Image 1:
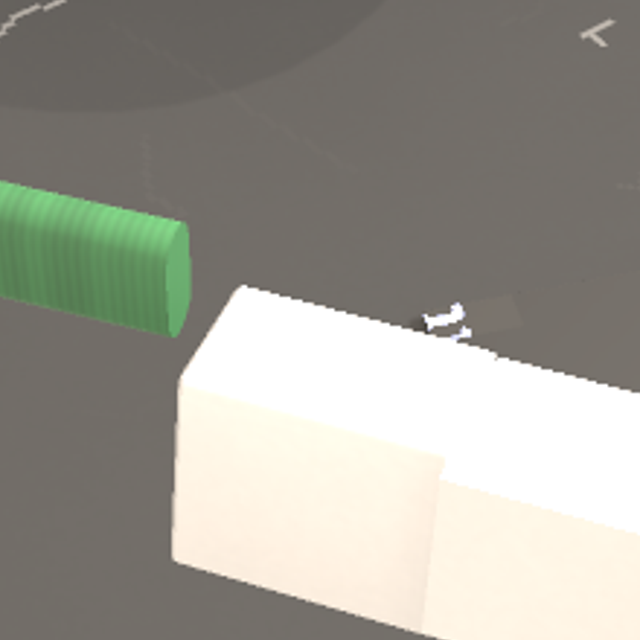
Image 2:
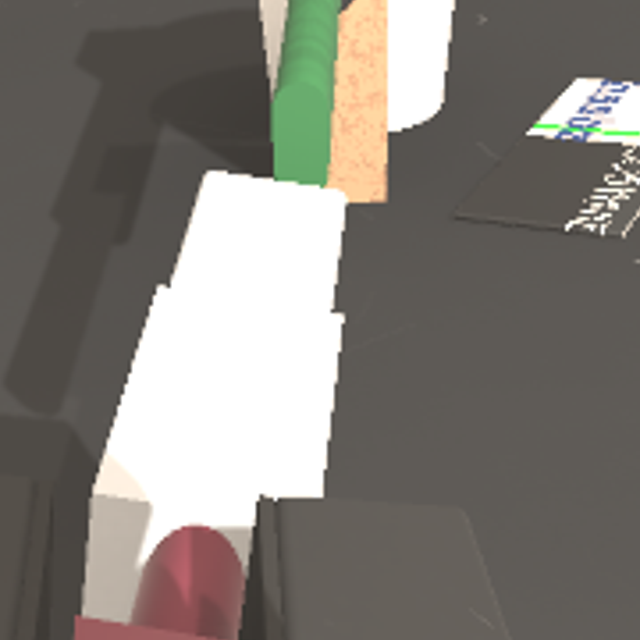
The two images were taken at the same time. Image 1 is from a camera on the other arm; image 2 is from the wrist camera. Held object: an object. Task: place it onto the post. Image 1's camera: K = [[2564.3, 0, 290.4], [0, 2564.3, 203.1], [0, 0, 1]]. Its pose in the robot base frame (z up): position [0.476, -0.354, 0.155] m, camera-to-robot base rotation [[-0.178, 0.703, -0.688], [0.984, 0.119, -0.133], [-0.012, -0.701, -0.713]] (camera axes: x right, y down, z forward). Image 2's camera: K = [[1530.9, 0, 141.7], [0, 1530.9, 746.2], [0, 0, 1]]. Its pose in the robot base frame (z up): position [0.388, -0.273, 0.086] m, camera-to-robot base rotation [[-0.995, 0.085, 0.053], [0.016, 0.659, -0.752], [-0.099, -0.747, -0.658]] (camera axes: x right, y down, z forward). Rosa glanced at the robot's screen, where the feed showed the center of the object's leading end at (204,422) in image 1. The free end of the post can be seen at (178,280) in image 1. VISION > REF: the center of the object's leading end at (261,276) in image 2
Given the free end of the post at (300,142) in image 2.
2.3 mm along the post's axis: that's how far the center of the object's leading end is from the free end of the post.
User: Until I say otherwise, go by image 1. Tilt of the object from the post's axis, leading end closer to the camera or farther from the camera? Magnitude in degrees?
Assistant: Farther, 1 deg
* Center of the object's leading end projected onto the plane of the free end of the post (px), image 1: (167,414)
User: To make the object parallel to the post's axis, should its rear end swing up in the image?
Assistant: Yes
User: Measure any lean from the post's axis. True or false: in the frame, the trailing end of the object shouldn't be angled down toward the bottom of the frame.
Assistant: True
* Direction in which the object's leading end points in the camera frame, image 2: [0.15, -0.67, 0.73]
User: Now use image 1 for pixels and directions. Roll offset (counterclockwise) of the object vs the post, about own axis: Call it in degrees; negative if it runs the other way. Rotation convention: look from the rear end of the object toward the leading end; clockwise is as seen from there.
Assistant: -11
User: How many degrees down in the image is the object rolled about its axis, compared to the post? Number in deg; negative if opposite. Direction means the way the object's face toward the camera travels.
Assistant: -11
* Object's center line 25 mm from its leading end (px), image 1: (616,537)
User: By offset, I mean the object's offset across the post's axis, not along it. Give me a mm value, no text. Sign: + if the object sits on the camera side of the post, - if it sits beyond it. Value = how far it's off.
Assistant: -4.7
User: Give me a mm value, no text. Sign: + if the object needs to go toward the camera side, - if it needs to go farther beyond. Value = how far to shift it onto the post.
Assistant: 4.7
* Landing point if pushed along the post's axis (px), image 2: (263,262)
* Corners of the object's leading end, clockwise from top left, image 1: (239,280), (229,463), (169,565), (176,378)
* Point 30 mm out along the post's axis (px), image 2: (278,348)
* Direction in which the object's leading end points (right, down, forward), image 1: [-0.94, -0.24, 0.25]
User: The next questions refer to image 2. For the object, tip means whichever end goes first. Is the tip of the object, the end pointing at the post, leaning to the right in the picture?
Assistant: Yes
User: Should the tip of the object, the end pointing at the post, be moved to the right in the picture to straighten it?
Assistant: No
